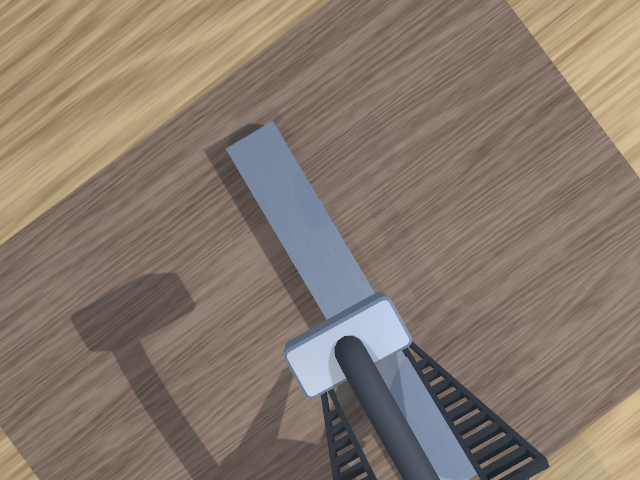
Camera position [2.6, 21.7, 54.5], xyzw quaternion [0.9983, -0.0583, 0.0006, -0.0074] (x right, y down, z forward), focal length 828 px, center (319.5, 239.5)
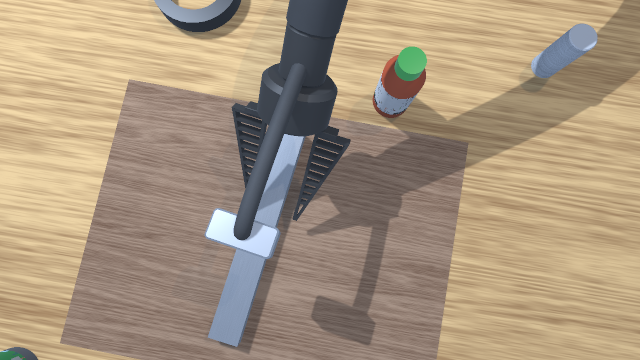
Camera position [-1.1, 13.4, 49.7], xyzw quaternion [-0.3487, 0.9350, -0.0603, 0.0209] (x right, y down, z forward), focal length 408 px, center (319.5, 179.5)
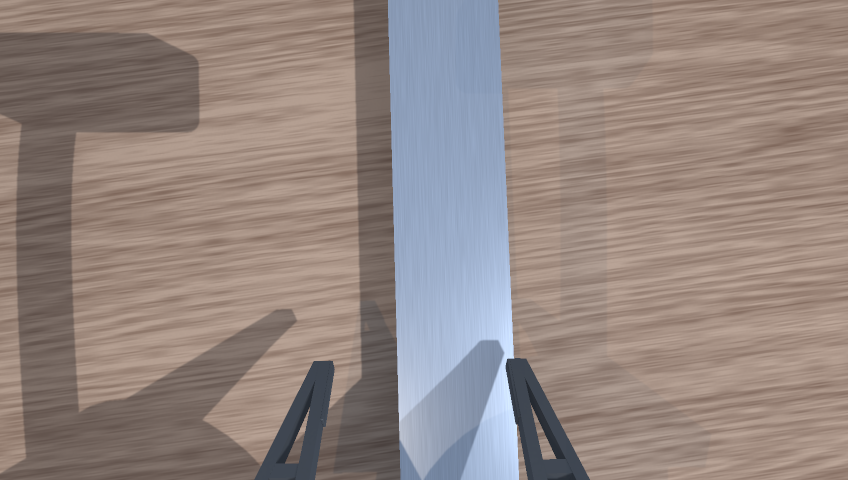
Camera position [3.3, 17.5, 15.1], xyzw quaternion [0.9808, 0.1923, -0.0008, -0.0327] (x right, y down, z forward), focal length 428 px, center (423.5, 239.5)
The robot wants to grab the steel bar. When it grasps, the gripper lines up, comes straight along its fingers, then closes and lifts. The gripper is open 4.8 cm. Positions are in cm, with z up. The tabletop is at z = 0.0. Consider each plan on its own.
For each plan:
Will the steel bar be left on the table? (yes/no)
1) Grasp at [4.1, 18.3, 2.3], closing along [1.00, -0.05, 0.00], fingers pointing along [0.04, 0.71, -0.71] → yes
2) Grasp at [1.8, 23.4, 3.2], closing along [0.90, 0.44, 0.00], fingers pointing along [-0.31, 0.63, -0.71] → yes
